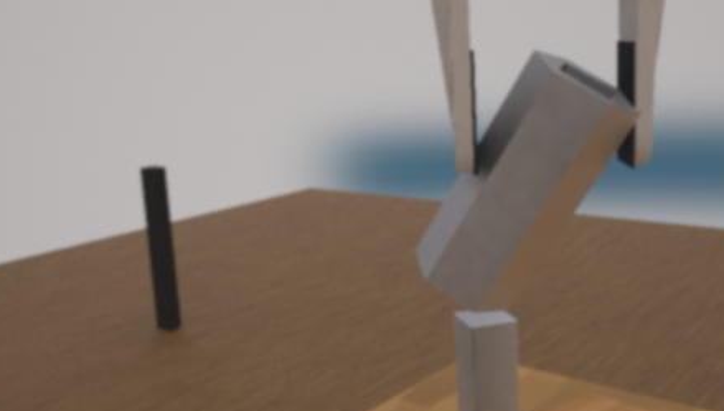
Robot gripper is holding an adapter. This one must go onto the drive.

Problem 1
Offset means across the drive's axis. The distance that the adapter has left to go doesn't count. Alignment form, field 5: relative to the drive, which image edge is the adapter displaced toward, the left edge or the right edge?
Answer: Left edge
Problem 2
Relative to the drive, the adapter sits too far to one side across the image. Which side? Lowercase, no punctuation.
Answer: left
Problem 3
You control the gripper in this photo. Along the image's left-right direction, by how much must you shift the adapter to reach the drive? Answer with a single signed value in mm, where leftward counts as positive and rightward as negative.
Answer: -4 mm
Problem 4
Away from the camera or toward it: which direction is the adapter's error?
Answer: Toward the camera.
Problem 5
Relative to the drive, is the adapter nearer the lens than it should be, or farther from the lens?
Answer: Nearer
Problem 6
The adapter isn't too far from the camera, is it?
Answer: No, it isn't.
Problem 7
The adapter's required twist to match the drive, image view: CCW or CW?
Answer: CCW
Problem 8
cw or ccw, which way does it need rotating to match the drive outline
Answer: ccw
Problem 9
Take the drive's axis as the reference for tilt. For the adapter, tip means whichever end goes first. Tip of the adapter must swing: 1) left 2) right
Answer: 2
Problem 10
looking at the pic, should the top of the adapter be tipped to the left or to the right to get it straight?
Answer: left
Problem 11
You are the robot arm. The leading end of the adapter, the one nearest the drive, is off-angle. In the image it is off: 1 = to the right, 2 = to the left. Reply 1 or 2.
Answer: 2
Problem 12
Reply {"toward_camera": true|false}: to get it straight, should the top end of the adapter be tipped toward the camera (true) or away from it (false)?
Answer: {"toward_camera": false}
